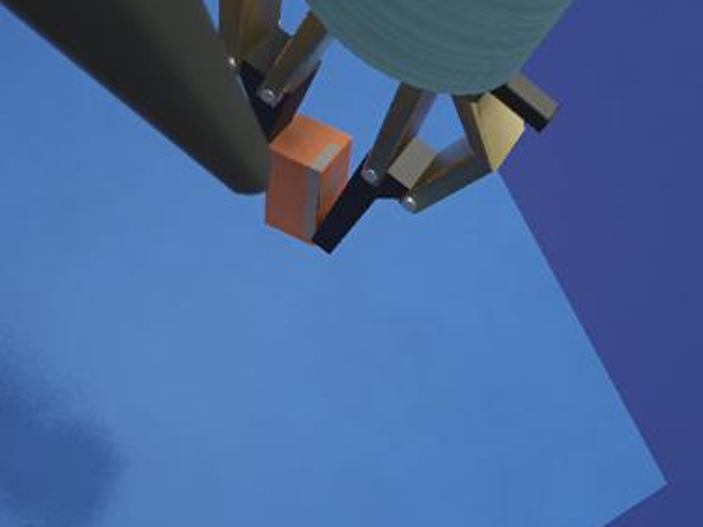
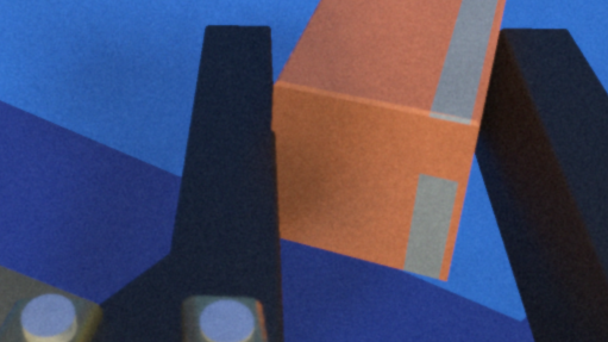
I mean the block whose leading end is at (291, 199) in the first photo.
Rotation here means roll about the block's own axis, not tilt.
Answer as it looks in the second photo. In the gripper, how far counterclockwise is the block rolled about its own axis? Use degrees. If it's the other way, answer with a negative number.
-18.5
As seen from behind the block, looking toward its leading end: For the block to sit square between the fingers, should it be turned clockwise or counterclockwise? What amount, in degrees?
Counterclockwise, 18.5°
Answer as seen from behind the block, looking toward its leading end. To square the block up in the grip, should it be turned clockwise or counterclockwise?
Counterclockwise
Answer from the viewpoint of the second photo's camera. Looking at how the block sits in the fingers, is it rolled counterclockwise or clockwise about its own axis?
Clockwise
